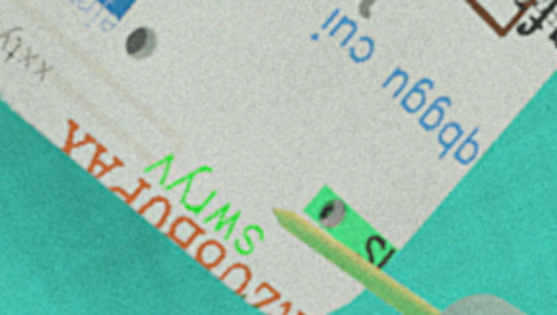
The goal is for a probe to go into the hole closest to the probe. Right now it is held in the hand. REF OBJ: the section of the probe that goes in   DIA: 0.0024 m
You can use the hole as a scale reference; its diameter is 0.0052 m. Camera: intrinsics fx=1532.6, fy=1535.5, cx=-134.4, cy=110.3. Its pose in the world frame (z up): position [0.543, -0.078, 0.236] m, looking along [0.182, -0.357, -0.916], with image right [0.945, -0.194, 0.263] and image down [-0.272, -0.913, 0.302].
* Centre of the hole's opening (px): (141, 44)
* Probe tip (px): (272, 208)
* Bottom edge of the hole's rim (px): (140, 60)
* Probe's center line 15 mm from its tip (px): (341, 256)
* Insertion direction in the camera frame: [-0.26, -0.30, 0.92]
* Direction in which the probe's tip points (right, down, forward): [-0.27, -0.30, 0.92]
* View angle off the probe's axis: 37°
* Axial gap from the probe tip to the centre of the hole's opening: 54 mm
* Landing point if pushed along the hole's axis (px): (95, 82)
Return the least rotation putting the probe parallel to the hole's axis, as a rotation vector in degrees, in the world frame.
[0, 0, 0]
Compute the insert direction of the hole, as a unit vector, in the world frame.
[0.00, 0.00, -1.00]
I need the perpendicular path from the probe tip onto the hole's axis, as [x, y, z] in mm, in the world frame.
[8.4, 3.8, 0.0]
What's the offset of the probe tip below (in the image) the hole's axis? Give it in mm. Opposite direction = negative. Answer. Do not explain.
5
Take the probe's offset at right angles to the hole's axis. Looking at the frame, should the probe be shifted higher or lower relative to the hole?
Higher
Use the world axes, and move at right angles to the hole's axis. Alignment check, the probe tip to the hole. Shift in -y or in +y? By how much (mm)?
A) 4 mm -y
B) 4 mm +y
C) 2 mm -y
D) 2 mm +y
B
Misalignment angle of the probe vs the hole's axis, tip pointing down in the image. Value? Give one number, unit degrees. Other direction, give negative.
0
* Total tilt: 0°
